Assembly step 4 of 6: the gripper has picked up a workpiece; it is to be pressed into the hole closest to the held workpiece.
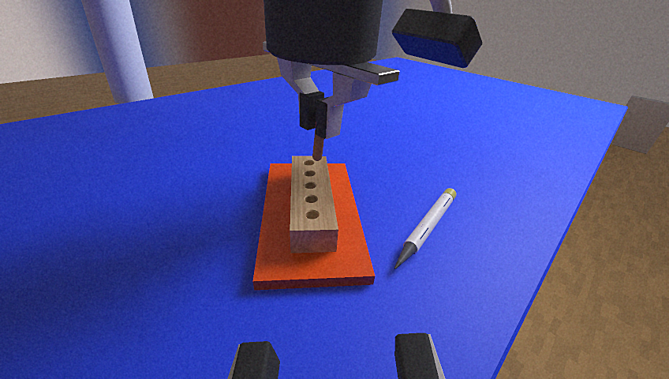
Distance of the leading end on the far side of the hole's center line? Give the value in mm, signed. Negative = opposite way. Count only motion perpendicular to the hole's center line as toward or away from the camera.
0
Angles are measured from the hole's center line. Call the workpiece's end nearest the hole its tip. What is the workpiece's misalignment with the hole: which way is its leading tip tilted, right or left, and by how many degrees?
Left, 4 degrees
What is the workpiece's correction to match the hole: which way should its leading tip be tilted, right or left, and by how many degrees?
Right, 4 degrees
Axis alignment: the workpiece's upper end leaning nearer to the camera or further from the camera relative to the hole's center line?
Further
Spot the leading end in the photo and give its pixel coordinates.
[316, 160]
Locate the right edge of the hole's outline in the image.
[315, 185]
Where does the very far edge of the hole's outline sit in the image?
[310, 182]
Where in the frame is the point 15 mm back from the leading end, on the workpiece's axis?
[318, 141]
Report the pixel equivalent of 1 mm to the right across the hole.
1.3
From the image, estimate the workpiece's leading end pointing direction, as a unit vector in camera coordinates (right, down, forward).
[-0.12, 0.91, 0.40]
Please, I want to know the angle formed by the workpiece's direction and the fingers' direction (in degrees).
10 degrees
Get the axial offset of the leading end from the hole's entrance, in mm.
22 mm
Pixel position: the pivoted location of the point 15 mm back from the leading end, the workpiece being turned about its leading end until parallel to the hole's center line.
[317, 142]
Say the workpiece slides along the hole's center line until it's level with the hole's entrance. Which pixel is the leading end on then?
[316, 185]
